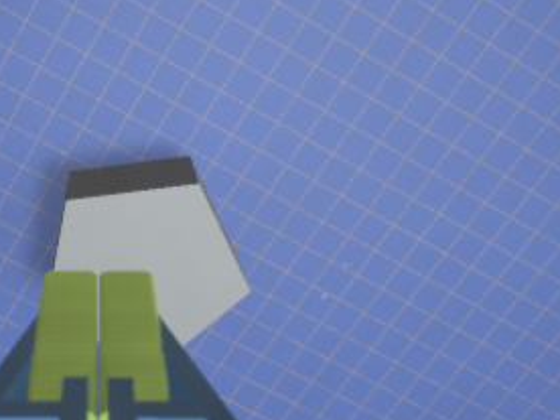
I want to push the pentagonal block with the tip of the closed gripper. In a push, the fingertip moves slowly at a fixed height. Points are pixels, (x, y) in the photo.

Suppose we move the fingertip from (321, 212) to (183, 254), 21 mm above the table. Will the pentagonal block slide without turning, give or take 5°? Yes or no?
Yes
